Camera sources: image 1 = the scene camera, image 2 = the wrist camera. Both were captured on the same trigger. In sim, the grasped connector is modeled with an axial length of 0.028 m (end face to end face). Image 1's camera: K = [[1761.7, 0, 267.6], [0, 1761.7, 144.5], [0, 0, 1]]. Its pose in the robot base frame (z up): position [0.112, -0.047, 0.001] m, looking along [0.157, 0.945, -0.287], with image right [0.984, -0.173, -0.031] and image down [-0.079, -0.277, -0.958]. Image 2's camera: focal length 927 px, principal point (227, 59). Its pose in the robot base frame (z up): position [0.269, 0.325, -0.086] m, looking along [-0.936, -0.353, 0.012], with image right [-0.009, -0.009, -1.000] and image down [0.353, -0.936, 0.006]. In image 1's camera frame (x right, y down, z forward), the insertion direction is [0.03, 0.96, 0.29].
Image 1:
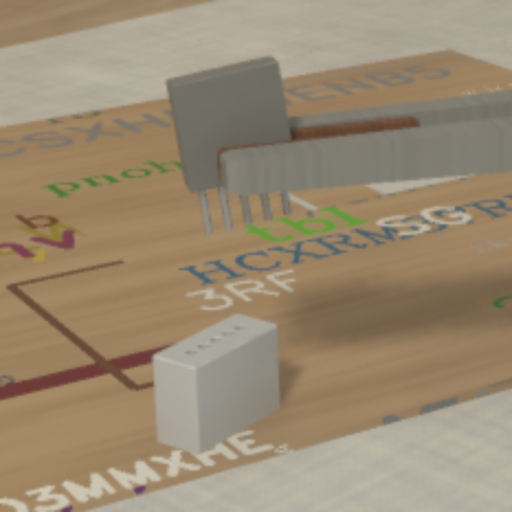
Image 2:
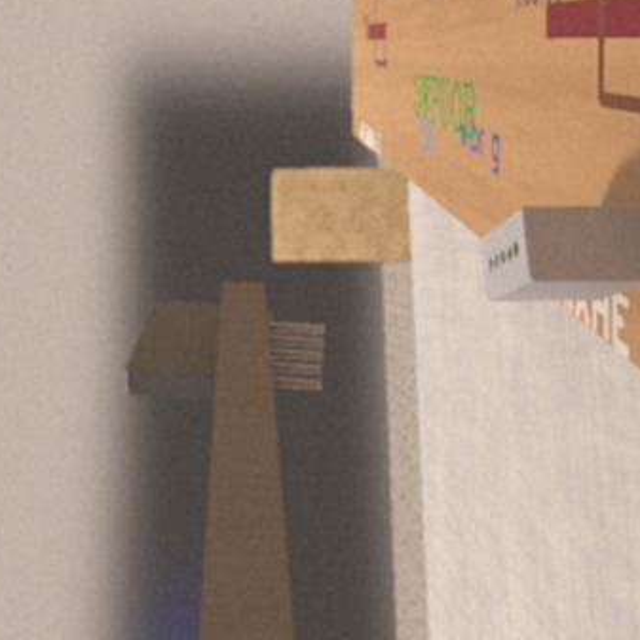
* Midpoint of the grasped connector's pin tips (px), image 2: (322, 355)
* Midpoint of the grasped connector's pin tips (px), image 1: (248, 223)
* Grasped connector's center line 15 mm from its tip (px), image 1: (234, 142)

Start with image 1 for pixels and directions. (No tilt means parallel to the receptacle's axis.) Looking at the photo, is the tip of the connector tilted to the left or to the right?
To the right.

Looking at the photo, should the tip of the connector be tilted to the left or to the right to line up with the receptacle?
To the left.
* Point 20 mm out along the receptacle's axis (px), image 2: (367, 257)
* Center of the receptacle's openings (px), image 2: (502, 257)
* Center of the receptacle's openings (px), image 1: (216, 339)
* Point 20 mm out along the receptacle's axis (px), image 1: (211, 235)
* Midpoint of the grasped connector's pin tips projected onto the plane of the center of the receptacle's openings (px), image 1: (253, 367)

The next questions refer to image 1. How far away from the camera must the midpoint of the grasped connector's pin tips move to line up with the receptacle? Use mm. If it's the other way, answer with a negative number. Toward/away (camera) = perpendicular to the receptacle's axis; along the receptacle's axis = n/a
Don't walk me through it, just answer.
+13

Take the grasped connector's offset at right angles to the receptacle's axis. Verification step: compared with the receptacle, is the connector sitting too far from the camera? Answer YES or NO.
NO
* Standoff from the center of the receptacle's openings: 27 mm

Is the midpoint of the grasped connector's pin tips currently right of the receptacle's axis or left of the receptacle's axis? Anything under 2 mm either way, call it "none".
Right

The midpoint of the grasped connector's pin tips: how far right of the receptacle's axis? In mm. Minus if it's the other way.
+7

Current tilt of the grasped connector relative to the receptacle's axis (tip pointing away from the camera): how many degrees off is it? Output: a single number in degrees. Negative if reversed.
+2.8

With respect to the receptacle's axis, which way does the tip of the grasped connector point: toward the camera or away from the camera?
Away
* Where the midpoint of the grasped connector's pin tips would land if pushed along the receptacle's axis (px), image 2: (502, 355)

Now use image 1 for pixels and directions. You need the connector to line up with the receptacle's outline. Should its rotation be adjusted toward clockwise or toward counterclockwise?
It should be adjusted toward counterclockwise.

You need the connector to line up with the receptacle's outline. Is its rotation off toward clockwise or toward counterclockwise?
It's off toward clockwise.
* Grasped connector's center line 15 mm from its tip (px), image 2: (223, 349)
